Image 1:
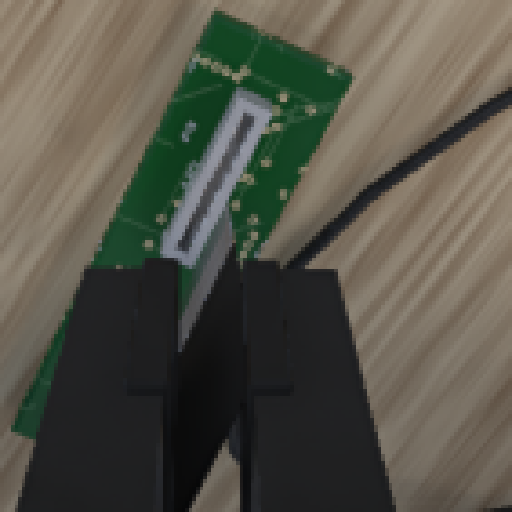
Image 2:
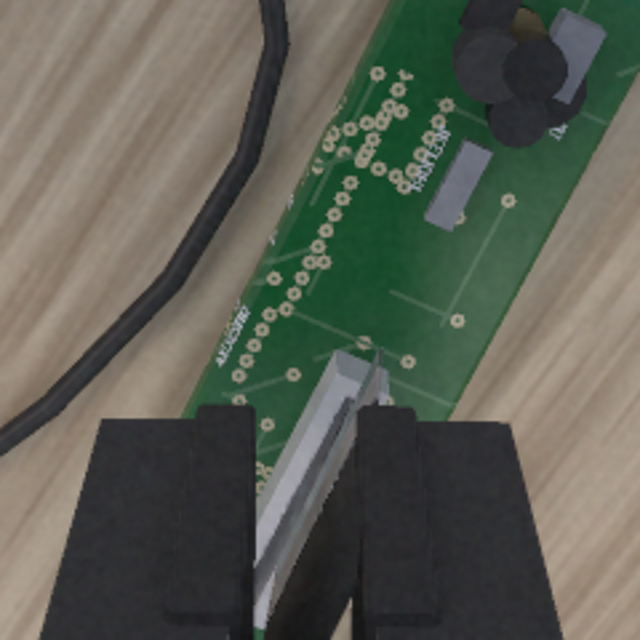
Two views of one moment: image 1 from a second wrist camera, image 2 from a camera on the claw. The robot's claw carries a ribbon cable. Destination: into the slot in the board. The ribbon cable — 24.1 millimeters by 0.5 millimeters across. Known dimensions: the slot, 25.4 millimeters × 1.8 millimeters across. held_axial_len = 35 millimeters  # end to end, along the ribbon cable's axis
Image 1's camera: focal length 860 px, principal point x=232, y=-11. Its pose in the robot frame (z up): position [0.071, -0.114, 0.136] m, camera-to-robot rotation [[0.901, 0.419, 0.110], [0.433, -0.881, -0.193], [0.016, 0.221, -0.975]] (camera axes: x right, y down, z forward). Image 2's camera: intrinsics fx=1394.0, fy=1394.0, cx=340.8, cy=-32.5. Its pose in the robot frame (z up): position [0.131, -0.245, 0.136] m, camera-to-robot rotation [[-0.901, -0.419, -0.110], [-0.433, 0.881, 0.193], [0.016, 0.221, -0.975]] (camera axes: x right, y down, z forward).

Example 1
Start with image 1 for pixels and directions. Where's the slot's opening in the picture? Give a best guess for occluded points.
x=215, y=184

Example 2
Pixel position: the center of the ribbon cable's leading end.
x=195, y=272

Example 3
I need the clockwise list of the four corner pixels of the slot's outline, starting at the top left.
x=245, y=113, x=255, y=118, x=186, y=253, x=175, y=249

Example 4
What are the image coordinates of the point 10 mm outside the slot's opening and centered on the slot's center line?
x=214, y=215

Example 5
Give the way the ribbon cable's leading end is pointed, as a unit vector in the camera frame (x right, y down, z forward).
[-0.11, -0.27, 0.96]

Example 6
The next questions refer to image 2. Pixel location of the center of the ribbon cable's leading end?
x=330, y=456

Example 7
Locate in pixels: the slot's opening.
x=299, y=504

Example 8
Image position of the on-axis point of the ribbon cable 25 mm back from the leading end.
x=303, y=626

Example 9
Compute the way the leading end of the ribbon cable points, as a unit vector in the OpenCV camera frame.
[0.07, -0.17, 0.98]

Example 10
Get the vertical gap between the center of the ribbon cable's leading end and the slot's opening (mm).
8.1 mm

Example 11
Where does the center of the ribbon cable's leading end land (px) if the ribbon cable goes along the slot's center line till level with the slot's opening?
x=329, y=410

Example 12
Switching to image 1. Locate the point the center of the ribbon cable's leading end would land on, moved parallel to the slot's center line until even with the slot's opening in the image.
x=196, y=245

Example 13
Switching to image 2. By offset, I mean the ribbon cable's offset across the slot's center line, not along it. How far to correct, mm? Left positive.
2.9 mm

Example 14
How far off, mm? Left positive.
-2.9 mm

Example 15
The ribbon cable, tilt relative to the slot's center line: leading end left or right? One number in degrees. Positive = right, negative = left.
5

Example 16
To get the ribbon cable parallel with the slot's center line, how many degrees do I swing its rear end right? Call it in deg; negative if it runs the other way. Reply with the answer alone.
5

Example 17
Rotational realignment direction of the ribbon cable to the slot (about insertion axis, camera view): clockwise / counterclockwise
clockwise

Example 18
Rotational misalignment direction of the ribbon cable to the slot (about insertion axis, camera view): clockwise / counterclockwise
counterclockwise

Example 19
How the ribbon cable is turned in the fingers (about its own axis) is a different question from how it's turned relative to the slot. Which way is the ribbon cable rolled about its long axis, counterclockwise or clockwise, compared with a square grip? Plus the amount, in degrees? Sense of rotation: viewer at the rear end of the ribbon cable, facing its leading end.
Clockwise, 22 degrees

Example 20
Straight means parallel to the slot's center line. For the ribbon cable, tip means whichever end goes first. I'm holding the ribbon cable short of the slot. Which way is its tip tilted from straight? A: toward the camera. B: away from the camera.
B

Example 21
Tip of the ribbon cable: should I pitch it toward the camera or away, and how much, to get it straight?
Toward, 3°

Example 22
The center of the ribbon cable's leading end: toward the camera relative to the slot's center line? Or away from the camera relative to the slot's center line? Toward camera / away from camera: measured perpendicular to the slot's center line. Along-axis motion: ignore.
Toward
